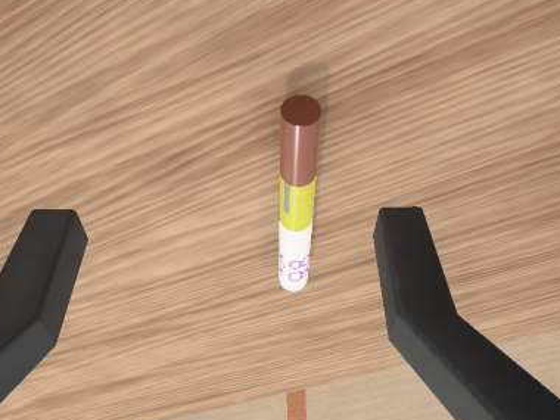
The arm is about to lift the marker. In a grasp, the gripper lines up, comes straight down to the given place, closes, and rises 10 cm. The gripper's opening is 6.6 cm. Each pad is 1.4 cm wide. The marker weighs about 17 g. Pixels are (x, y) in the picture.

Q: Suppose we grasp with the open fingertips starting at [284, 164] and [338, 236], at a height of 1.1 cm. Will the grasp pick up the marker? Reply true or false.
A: false
